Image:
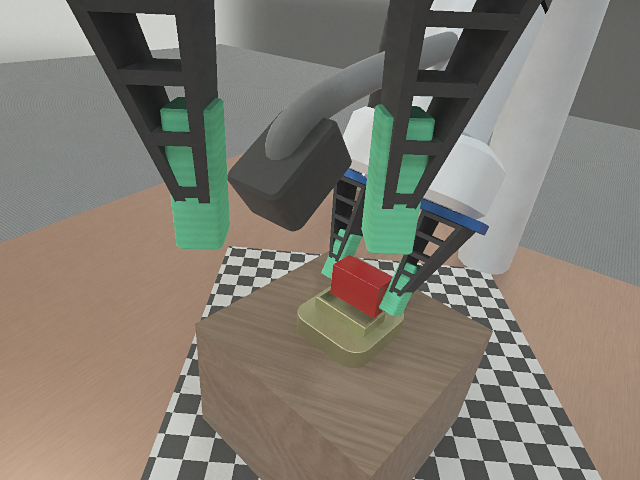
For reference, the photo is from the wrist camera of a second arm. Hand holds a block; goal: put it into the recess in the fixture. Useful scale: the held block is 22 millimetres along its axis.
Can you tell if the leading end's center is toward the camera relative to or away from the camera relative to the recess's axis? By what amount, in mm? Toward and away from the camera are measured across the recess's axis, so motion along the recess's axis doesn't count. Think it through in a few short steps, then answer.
Leading end at (359, 299), recess at (350, 304)
Gap along the axis ≈ 5.3 mm
Pushed straight in, it lands at (358, 306)
Its miss has a component of 0.6 px toward the camera
Scale that way ≈ 1.0 px/mm
Offset = 0.6 / 1.0 = 0.6 mm
Answer: 0.6 mm toward
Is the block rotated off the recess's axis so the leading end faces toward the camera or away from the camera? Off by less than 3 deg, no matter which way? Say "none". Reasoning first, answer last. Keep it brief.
If it were straight, the block would be seen about 52° from end-on
It's seen about 53° from end-on
Its top leans 53 - 52 = 1° away from the camera, so its leading end points toward the camera
Answer: none
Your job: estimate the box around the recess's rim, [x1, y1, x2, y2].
[319, 285, 382, 325]
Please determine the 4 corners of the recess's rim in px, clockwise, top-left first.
(319, 296), (337, 285), (382, 312), (364, 325)
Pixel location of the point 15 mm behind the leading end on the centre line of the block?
(362, 280)
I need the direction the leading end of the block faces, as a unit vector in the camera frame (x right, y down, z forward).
[-0.06, 0.86, 0.51]
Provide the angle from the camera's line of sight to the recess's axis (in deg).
51
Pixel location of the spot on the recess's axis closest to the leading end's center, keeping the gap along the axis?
(351, 297)
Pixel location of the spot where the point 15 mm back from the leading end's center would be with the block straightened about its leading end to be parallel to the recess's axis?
(362, 280)
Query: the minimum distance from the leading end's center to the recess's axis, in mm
5.0
